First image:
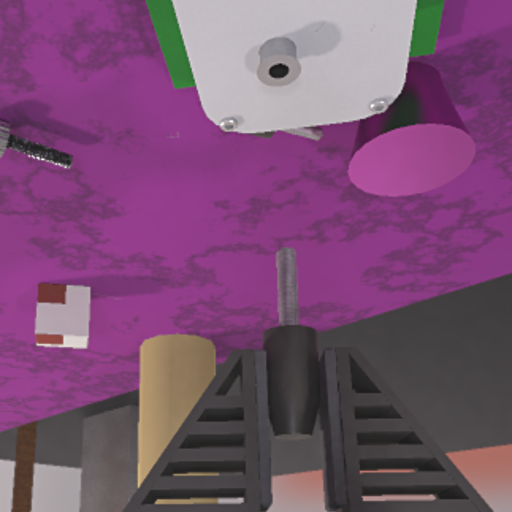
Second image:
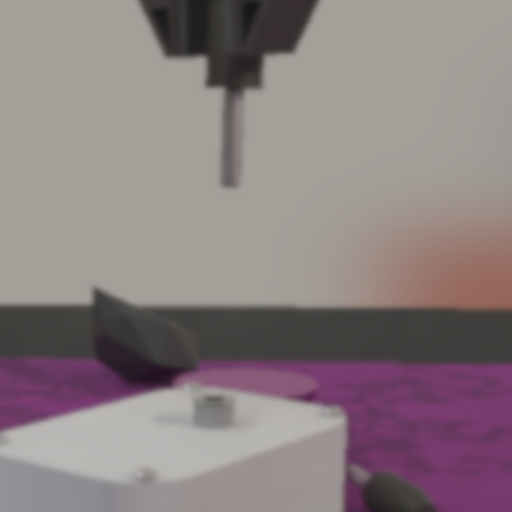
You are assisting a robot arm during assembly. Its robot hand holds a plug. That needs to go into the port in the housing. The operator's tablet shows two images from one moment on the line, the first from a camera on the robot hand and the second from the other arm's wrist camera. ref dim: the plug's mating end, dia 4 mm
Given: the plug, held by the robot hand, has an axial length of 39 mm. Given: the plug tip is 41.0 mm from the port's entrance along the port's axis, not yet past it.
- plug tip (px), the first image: (286, 250)
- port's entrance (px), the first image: (278, 71)
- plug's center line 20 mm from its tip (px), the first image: (289, 343)
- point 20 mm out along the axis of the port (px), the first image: (282, 150)
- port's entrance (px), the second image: (214, 399)
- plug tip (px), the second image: (230, 187)
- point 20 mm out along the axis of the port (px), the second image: (215, 298)
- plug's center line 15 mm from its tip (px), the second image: (233, 105)
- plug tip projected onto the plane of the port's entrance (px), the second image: (227, 396)
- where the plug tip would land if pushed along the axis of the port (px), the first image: (278, 83)
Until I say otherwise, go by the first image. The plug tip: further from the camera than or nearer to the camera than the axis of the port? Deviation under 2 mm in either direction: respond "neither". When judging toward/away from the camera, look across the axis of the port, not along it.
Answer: further
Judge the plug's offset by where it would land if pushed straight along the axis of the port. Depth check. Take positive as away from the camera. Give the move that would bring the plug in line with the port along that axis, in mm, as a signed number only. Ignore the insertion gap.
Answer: -3.8
